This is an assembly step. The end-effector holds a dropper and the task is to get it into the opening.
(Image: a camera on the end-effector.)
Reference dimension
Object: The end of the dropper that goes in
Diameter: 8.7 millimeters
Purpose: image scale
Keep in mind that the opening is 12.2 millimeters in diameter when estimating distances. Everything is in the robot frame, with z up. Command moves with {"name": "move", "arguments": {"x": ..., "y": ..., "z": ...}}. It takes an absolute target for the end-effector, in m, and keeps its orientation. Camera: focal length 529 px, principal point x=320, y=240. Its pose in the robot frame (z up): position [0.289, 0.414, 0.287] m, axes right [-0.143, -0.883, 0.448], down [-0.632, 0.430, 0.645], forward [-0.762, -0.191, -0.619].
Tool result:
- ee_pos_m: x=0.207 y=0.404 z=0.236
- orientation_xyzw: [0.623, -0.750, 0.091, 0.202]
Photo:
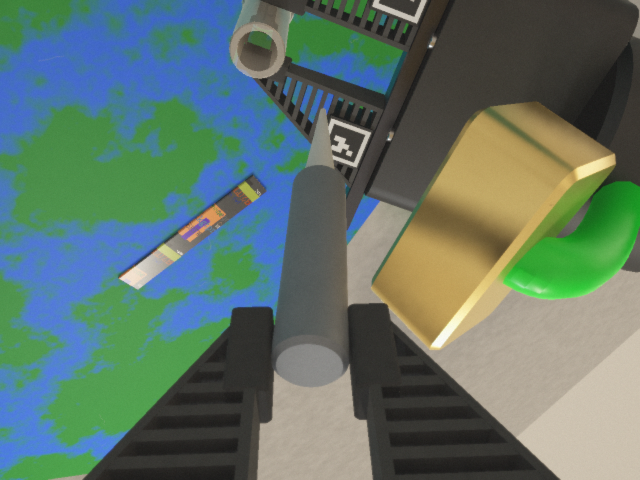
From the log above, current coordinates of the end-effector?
x=0.207 y=0.404 z=0.236

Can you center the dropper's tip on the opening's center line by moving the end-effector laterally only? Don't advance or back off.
{"name": "move", "arguments": {"x": 0.225, "y": 0.418, "z": 0.225}}

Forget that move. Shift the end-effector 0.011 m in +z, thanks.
{"name": "move", "arguments": {"x": 0.207, "y": 0.404, "z": 0.247}}

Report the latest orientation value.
[0.623, -0.750, 0.091, 0.202]
